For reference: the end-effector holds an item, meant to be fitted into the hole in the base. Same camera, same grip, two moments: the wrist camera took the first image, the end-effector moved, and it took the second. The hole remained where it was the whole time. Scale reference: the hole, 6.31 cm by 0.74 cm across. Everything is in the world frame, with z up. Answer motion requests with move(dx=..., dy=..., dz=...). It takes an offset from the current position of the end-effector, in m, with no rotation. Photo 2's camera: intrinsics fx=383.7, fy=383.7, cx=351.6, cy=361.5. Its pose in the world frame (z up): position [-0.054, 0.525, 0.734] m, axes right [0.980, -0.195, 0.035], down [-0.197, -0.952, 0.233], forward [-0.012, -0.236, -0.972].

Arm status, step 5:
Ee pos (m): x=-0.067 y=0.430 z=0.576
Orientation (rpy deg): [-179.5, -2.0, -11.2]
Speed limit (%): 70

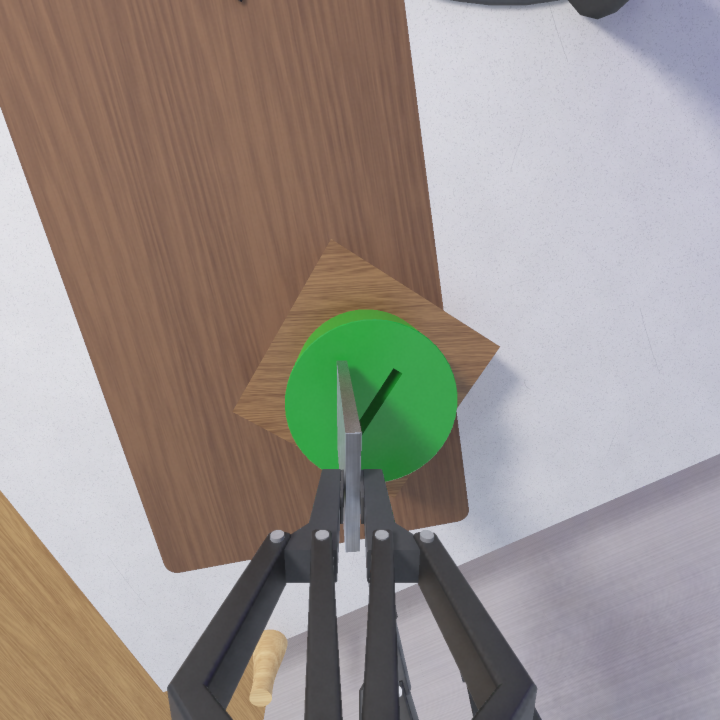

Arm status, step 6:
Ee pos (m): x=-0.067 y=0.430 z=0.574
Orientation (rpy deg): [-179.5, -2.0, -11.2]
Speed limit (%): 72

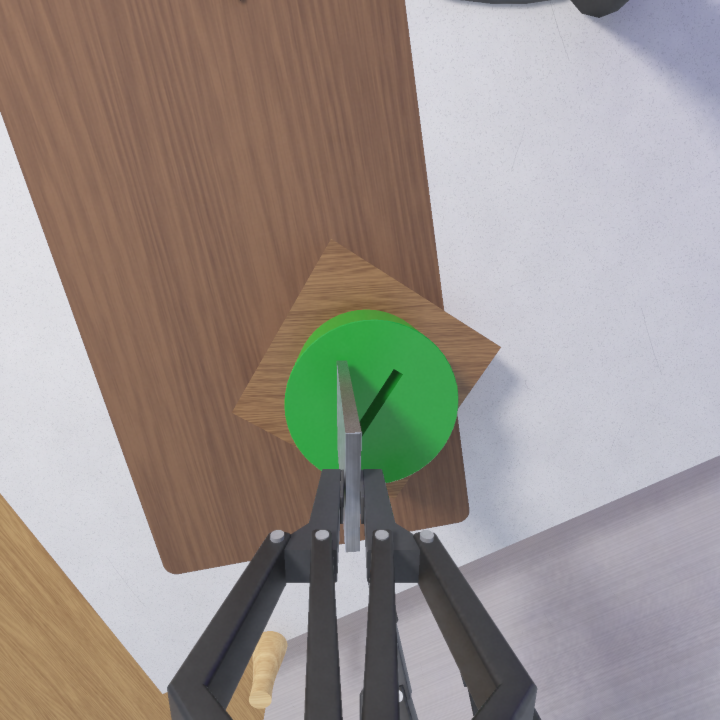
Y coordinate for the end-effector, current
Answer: 0.430 m

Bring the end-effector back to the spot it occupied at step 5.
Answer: move(dx=0.000, dy=0.000, dz=0.002)
